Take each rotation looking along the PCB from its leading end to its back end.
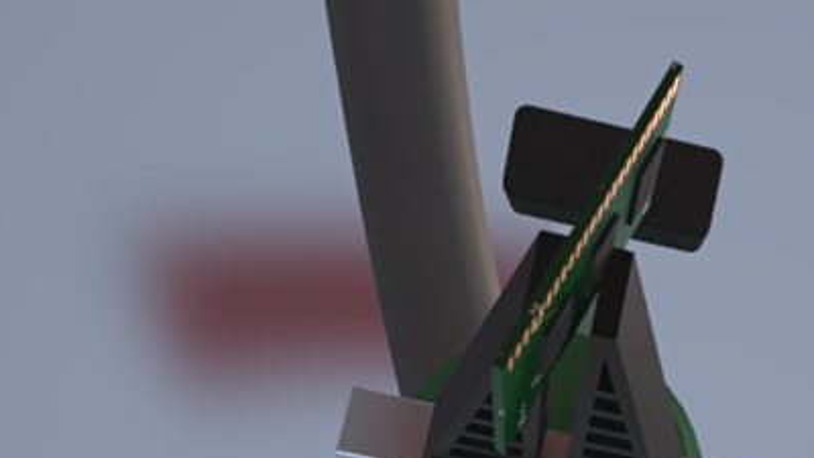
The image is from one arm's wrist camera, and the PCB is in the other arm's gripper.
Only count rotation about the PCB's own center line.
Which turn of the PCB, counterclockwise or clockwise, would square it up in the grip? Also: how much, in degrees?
17° counterclockwise

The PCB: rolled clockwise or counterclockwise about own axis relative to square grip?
clockwise
